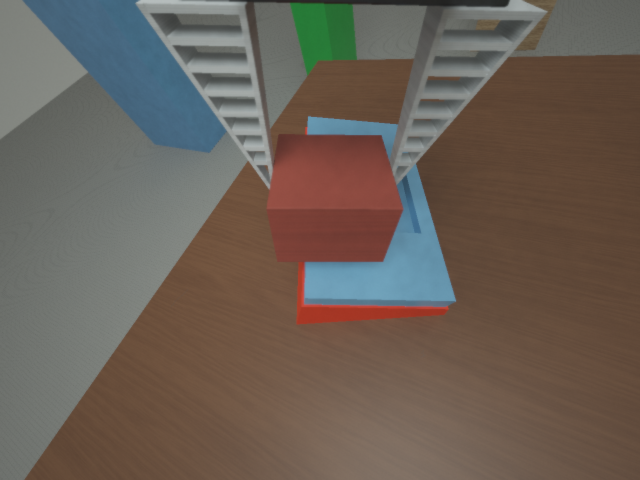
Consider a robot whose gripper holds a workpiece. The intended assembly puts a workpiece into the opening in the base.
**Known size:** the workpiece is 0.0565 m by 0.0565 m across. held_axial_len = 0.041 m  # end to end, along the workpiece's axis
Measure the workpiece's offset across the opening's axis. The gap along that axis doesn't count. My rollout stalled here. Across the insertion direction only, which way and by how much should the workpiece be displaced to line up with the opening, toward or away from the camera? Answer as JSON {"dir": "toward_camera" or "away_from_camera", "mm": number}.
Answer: {"dir": "away_from_camera", "mm": 37.1}
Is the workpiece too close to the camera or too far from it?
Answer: Too close
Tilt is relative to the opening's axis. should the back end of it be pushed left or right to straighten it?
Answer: right
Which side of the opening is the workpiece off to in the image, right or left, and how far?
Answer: Left, 21.0 mm
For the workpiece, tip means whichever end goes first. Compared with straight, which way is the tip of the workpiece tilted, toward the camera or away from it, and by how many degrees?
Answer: Toward the camera, 5°
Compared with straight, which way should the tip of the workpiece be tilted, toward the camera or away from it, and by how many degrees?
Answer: Away from the camera, 5°
